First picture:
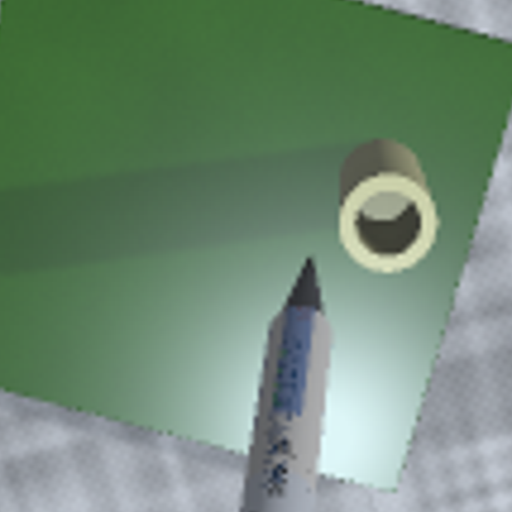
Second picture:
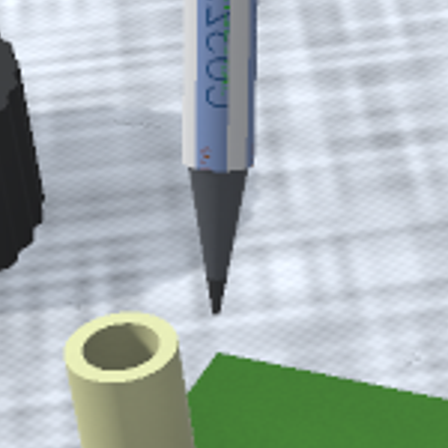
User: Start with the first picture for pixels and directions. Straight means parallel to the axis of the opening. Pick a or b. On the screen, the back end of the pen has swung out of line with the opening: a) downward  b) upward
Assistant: a

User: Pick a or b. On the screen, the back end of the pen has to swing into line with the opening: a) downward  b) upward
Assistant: b

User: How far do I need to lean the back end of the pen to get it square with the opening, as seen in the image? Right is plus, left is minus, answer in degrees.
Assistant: 2.9°

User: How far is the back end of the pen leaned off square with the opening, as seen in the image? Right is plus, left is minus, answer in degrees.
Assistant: -2.9°

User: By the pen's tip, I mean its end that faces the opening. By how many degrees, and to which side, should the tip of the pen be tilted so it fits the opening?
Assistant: 2.9° to the left

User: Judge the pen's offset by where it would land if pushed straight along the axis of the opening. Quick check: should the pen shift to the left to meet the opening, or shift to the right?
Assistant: It should shift to the right.

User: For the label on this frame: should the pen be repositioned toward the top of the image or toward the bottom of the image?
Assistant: Top
